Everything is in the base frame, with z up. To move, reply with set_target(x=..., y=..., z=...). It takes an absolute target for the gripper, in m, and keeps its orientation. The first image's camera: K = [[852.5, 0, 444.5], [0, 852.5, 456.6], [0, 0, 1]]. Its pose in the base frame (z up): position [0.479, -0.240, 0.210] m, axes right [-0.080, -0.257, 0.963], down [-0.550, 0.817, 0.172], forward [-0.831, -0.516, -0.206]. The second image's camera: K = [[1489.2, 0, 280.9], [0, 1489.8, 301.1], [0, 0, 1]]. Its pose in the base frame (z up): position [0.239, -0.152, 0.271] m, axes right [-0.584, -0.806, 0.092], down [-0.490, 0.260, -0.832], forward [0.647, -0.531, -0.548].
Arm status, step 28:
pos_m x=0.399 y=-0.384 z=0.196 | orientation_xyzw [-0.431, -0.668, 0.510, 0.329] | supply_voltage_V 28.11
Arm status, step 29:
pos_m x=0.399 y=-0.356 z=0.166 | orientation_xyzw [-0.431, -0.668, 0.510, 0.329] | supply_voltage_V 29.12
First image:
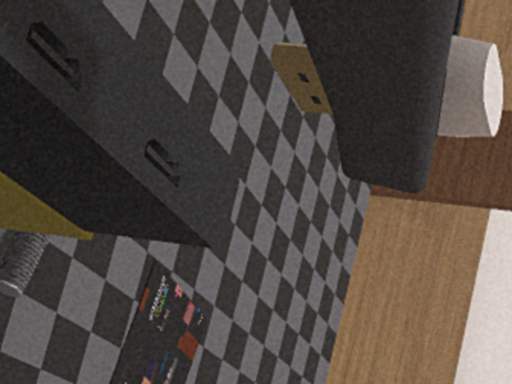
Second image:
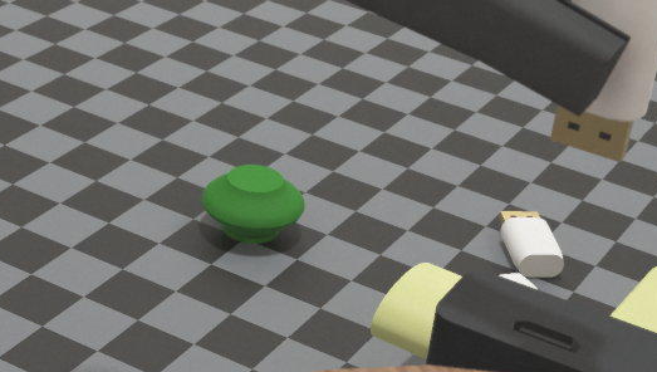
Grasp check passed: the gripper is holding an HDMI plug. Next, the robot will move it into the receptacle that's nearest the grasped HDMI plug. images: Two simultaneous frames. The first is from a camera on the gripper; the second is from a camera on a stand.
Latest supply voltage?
29.12 V
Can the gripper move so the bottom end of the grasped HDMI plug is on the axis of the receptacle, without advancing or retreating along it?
set_target(x=0.399, y=-0.356, z=0.166)
